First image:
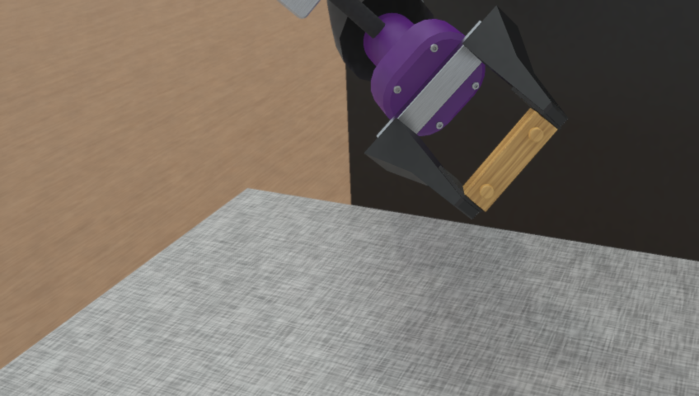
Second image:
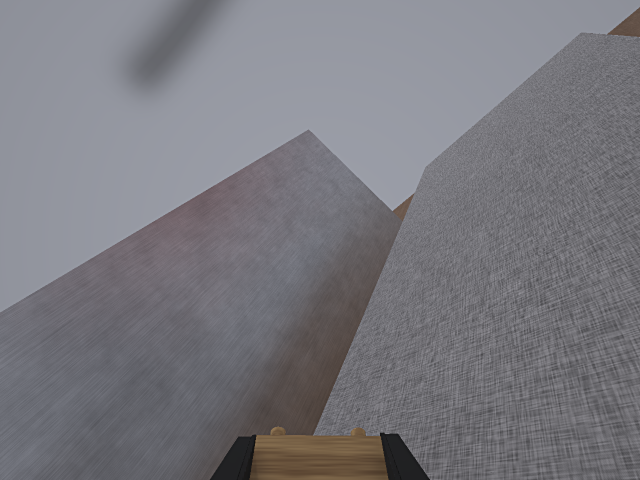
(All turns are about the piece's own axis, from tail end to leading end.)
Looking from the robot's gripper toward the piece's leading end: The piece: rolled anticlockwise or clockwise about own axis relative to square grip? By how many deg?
3 degrees clockwise

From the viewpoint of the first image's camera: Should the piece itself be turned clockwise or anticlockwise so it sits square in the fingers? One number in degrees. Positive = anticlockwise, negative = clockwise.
-3

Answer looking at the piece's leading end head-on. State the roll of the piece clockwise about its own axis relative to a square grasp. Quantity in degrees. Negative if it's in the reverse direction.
-3
